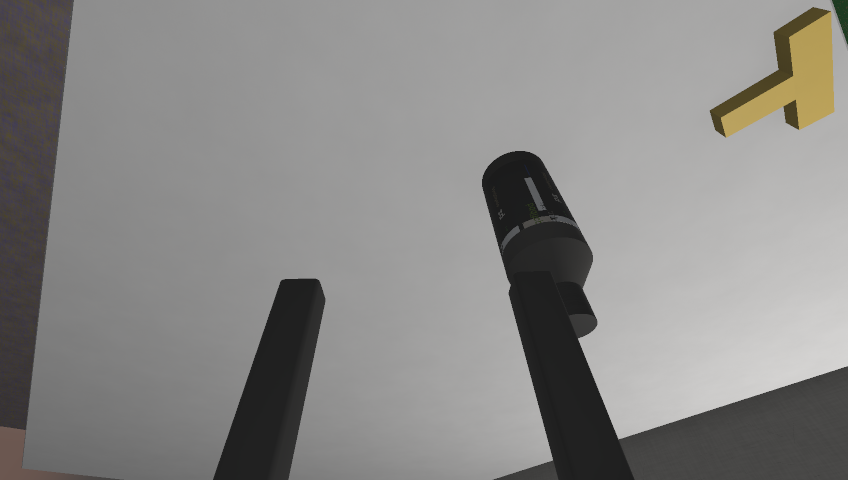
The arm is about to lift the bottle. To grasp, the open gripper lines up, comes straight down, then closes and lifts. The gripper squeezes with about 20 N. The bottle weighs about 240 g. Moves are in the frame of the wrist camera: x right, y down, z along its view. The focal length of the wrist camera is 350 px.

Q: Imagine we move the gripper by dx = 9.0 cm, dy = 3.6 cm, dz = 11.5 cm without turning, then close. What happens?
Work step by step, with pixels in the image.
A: Open fingertips: (502, 319) and (599, 315)
Their height above the table: 13.3 cm
Way in: clear.
Between the pads: nothing. They close 0.4 cm to the side of it.
Answer: The fingers miss it, and close on air.
